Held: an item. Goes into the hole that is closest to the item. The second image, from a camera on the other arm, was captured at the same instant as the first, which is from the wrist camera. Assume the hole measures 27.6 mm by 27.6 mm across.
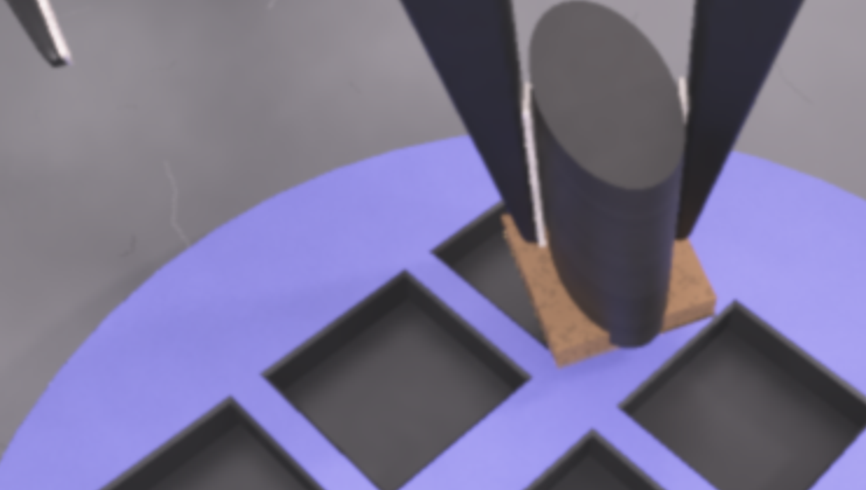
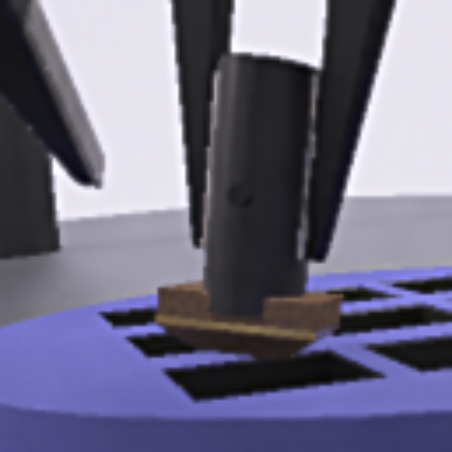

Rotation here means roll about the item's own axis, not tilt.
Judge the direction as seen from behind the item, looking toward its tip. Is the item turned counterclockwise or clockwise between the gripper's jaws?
counterclockwise
